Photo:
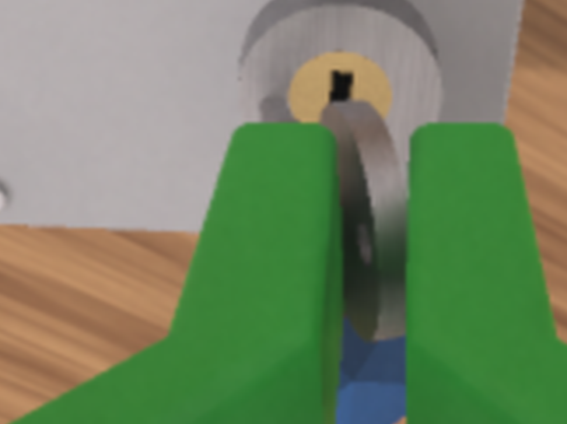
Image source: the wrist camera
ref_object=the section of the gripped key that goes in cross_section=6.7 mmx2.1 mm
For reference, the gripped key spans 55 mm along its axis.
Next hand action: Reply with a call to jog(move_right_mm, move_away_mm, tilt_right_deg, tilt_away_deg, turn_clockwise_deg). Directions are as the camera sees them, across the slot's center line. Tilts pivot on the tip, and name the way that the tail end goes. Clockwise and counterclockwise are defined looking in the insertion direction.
jog(8.7, -0.8, -13, 18, 6)
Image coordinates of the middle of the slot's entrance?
(340, 97)
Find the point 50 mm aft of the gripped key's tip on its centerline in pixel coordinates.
(380, 240)
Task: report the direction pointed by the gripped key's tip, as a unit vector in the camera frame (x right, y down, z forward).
[-0.30, -0.28, 0.91]
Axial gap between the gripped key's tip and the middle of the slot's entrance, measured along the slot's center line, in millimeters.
3 mm
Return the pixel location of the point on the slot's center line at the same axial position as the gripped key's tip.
(340, 107)
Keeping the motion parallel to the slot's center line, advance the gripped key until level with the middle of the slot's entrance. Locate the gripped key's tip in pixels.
(269, 100)
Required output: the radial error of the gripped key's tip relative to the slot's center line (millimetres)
9 mm
